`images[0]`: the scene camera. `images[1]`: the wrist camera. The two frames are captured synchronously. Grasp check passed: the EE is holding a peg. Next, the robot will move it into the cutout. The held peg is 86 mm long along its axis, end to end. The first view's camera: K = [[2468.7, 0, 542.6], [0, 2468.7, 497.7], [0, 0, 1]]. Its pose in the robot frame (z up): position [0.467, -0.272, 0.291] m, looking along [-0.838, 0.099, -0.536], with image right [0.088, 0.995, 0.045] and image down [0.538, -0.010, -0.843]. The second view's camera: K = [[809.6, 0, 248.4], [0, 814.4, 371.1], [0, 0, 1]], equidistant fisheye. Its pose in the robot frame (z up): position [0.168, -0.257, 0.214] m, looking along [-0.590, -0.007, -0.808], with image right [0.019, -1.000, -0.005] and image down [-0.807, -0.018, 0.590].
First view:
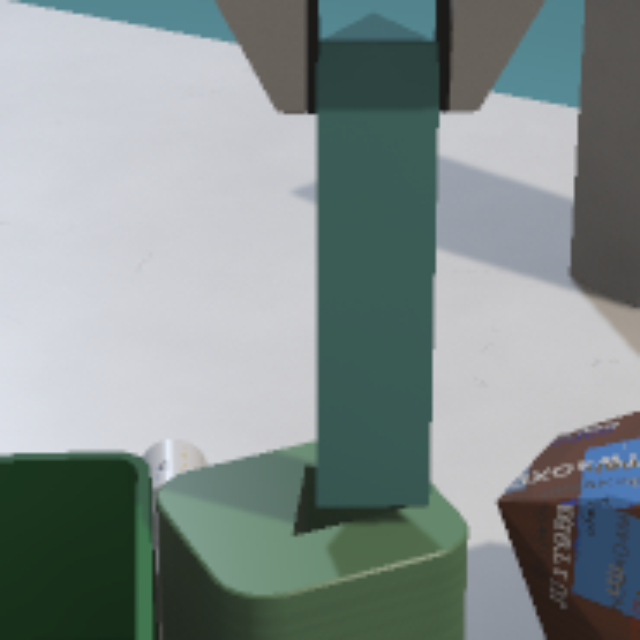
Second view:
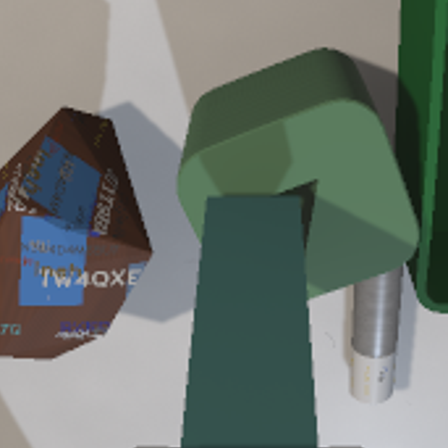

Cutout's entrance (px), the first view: [338, 501]
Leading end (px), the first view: [371, 493]
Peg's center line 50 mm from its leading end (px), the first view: [374, 233]
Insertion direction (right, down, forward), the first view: [-0.04, 0.84, 0.54]
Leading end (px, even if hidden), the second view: [253, 218]
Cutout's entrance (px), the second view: [278, 224]
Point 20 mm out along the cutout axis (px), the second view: [281, 266]
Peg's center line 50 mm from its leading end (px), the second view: [251, 367]
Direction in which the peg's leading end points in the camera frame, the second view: [0.01, -0.66, 0.75]
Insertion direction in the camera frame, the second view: [0.00, -0.59, 0.81]
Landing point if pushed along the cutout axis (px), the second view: [253, 211]
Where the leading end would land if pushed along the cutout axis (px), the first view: [371, 509]

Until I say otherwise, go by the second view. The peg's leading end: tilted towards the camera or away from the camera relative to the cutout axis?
Towards

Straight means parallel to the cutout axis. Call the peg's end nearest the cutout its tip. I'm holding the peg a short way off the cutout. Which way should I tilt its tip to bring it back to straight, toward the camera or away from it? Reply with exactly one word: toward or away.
away

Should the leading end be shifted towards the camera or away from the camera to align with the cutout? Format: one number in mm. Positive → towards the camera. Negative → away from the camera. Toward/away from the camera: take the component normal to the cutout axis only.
-3.4

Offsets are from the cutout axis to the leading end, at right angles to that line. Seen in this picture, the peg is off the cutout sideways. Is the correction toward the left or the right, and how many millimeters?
Toward the right, 5.7 mm

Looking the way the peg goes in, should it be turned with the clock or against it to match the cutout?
Against it

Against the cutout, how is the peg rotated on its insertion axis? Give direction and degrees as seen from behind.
Clockwise 22.7°

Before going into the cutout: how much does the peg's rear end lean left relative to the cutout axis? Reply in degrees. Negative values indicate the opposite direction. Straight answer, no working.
0.6

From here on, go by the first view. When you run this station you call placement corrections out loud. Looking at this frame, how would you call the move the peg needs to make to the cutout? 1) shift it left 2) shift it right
1

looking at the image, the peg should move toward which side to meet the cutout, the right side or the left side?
the left side
